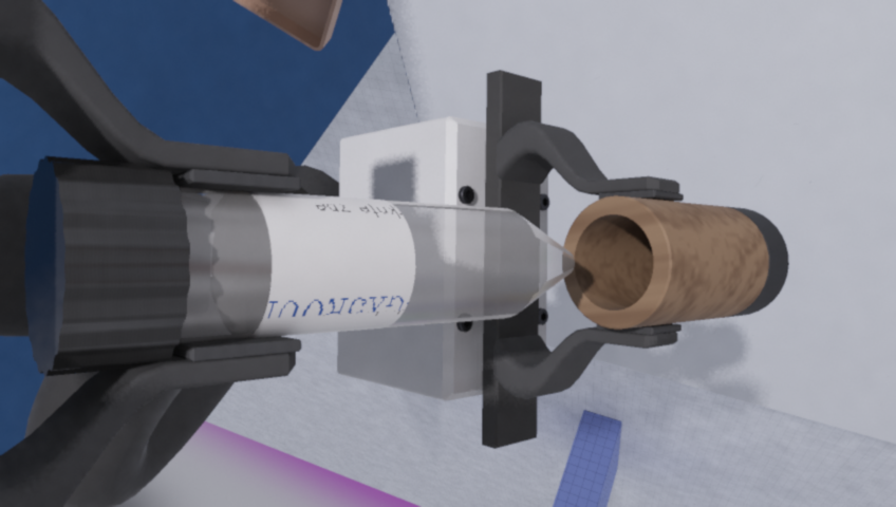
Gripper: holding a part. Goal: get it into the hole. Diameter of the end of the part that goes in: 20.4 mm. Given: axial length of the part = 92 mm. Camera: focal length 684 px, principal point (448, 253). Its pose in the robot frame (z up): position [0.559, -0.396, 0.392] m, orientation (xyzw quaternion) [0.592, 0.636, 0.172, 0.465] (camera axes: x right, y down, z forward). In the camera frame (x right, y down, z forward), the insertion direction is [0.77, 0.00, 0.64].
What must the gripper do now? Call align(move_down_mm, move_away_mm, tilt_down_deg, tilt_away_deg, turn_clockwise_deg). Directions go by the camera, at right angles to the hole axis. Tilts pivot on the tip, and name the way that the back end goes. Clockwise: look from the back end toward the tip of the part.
align(0.0, 0.0, 0, 0, 0)
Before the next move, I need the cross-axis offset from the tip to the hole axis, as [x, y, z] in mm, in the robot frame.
[0.0, 0.0, 0.0]
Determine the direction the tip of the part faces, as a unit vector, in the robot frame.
[0.61, 0.49, -0.62]
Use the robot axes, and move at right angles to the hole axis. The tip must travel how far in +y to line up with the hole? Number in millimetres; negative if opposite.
0
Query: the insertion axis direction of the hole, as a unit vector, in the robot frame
[0.61, 0.49, -0.62]
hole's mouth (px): (611, 262)
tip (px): (564, 262)
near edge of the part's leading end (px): (574, 262)
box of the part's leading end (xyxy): [555, 250, 574, 275]
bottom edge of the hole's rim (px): (612, 310)
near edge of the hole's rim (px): (653, 262)
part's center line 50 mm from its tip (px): (353, 264)
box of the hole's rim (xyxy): [574, 214, 653, 310]
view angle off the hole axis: 37 degrees
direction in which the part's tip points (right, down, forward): [0.77, 0.00, 0.64]
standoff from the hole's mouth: 15 mm
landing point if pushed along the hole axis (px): (611, 262)
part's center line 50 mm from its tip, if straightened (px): (353, 264)
